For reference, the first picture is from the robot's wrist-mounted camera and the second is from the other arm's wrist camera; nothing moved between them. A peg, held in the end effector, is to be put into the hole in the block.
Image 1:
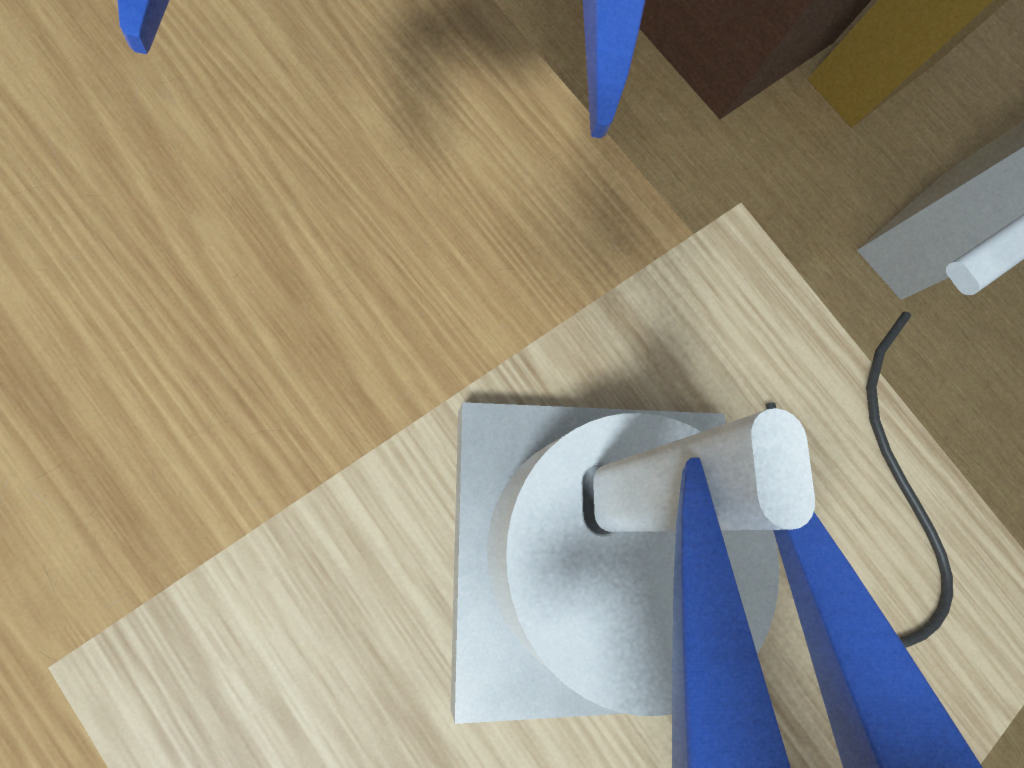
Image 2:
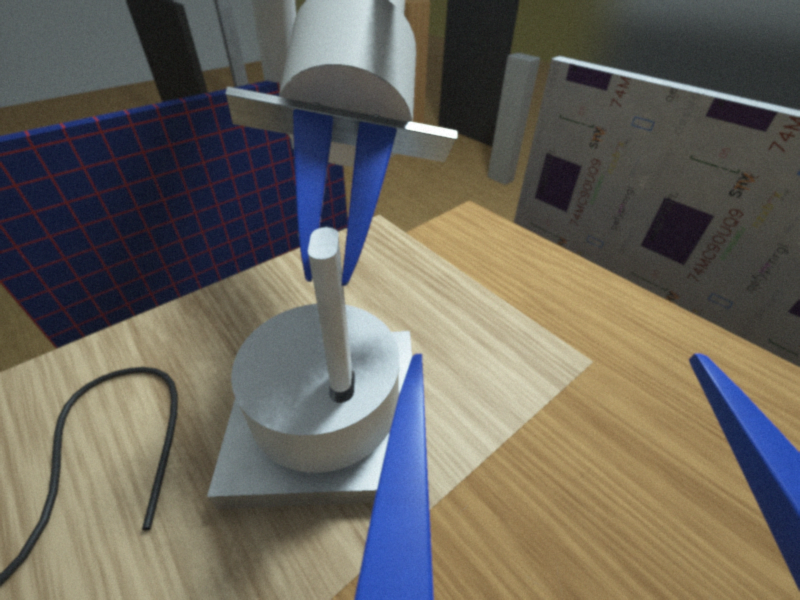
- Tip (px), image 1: [610, 497]
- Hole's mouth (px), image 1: [602, 498]
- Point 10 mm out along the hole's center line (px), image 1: [610, 497]
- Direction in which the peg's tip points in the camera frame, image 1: [-0.19, 0.25, 0.95]
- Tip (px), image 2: [341, 375]
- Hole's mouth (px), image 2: [342, 384]
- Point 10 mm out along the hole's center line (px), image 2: [341, 375]
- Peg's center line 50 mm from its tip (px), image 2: [334, 321]
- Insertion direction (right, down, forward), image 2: [-0.01, 0.73, 0.68]
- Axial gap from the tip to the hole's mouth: 9.6 mm
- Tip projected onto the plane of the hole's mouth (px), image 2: [342, 384]
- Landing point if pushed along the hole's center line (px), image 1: [602, 499]
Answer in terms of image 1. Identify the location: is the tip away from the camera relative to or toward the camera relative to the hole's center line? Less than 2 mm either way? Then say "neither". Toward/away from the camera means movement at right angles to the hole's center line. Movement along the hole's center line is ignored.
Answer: neither
